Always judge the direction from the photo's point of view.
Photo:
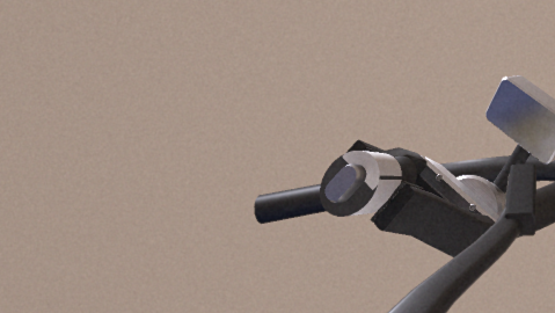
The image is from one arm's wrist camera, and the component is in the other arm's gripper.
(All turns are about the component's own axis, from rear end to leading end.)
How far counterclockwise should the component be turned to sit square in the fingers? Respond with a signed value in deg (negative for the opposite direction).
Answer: 5
